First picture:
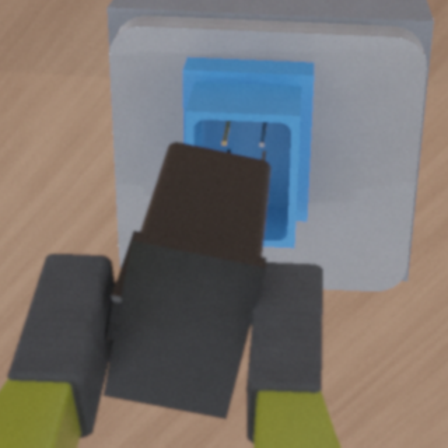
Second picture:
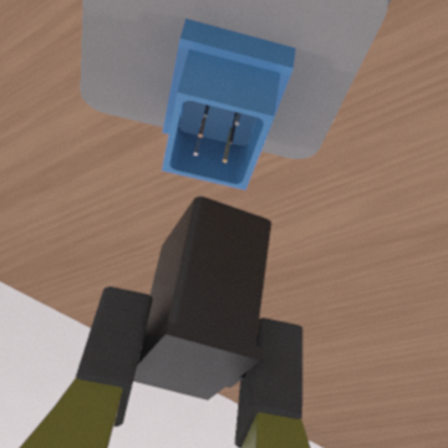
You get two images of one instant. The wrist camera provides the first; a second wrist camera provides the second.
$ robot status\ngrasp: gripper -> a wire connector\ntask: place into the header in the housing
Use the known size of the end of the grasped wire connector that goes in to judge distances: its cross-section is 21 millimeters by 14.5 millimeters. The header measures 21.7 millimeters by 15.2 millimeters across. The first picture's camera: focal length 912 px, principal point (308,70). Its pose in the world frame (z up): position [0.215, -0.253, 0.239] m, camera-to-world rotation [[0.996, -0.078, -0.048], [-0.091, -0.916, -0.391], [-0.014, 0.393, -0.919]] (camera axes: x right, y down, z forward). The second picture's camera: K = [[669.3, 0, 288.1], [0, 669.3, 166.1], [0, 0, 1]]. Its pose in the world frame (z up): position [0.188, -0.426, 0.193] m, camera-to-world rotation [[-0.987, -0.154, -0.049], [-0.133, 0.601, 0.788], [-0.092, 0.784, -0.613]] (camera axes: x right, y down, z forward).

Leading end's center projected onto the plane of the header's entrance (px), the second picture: (228,162)
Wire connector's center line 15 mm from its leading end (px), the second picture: (200,309)
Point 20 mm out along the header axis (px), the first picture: (230,254)
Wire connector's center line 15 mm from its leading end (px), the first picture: (193,278)
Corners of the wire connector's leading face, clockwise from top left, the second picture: (197,192), (274,219), (229,269), (159,247)

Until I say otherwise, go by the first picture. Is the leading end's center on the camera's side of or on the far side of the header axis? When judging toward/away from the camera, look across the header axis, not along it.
Camera's side

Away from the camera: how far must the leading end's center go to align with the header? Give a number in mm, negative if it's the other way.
4
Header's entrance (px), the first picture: (241,182)

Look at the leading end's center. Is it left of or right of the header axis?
Left

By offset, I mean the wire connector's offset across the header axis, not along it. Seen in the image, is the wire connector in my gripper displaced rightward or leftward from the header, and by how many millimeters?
Leftward, 4 mm
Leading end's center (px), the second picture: (214,234)
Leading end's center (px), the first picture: (207,213)

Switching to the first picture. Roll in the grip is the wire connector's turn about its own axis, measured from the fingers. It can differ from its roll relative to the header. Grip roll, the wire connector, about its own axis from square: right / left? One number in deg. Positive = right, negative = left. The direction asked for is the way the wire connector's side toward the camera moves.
11
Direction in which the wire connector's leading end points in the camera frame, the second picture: [0.09, -0.78, 0.61]

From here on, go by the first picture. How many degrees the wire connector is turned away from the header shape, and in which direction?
11° clockwise

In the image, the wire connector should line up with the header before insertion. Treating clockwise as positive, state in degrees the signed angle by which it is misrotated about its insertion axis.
+11°
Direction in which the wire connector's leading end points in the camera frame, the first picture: [0.01, -0.39, 0.92]
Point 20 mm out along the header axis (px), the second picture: (195,233)
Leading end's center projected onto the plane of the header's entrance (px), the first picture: (219,157)
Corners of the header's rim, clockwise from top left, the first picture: (193,118), (291,123), (287,241), (194,237)
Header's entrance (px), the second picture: (214,145)
